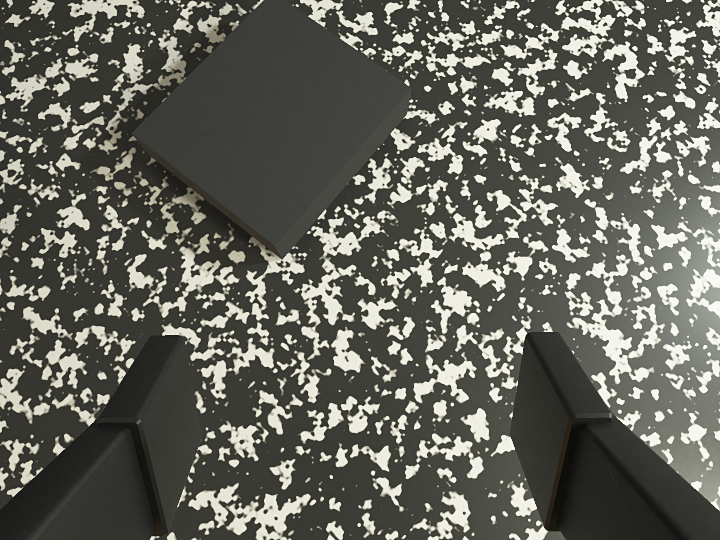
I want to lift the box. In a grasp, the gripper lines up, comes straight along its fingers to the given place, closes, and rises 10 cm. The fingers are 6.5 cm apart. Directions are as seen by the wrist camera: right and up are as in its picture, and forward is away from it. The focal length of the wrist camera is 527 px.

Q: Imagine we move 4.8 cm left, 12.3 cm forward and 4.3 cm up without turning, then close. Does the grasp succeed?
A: No

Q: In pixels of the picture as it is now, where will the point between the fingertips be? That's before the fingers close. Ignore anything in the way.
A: (248, 225)

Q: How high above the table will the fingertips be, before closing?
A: 2.3 cm
